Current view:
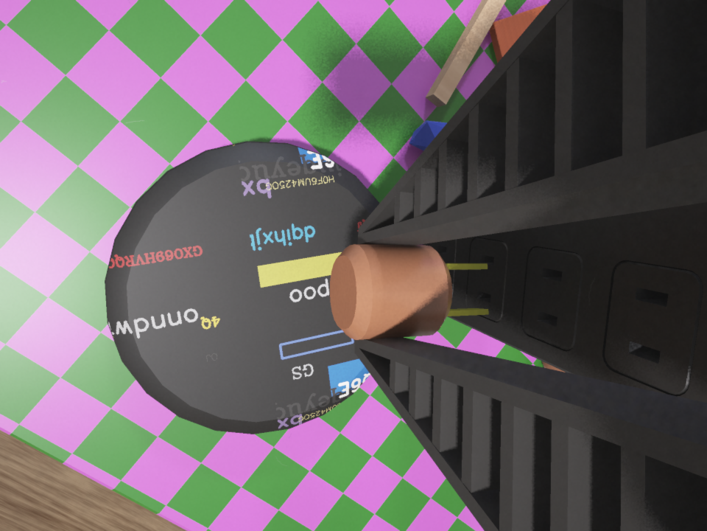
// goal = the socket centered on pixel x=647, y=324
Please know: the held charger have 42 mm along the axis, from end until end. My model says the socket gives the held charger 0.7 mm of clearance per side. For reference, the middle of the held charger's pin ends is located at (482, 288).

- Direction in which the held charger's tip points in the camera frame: [0.94, 0.00, 0.33]
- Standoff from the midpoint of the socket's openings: 17.0 mm
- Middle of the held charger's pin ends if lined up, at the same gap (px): (588, 328)
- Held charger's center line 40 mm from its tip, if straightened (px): (350, 292)
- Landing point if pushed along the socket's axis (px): (530, 287)

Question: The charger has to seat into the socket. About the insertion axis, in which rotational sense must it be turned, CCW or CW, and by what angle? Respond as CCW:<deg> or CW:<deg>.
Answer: CW:10

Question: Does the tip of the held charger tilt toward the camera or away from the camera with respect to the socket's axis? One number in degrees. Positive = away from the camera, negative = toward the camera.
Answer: 0

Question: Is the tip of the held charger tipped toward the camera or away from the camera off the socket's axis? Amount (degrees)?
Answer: 0 deg

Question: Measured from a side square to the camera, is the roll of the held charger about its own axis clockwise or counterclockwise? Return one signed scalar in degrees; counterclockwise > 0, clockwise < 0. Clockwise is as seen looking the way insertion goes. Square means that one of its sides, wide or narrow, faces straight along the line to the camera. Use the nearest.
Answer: -1

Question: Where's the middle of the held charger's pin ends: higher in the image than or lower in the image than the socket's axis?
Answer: Higher

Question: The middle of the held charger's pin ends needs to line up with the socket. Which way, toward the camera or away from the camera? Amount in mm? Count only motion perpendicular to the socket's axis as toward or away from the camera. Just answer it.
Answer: Toward, 37.0 mm

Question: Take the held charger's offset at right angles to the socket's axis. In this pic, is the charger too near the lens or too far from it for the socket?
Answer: Too far
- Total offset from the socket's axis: 38.5 mm
